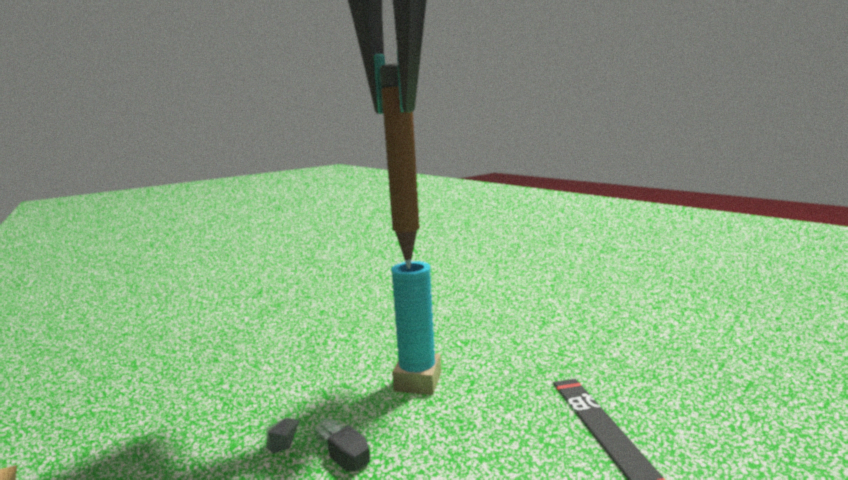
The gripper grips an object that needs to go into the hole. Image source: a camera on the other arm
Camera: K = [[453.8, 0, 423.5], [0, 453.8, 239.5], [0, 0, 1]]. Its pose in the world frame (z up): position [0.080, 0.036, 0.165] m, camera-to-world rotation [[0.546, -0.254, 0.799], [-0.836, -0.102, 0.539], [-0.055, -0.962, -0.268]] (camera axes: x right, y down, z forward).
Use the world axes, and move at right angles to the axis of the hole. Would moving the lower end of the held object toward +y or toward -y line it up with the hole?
+y
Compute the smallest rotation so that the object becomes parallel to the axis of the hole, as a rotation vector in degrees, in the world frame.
[0, 0, 0]
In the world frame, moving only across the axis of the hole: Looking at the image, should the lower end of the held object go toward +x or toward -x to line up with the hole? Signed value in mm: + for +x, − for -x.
4.4
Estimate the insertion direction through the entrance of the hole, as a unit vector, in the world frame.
[0.00, 0.00, -1.00]
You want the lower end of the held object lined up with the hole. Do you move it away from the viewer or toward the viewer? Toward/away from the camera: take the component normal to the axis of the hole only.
Away
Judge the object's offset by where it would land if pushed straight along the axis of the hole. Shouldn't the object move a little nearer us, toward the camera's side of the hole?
No
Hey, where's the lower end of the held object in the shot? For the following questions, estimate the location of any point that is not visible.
(408, 268)
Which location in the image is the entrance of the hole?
(410, 267)
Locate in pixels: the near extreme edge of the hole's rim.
(411, 272)
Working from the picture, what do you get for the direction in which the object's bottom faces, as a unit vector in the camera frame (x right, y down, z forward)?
[0.05, 0.96, 0.27]
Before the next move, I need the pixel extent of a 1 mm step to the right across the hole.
1.6
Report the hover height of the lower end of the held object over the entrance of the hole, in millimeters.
1.1 mm
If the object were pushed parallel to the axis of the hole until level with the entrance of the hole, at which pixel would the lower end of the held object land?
(408, 270)
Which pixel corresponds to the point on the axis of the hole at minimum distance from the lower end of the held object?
(410, 265)
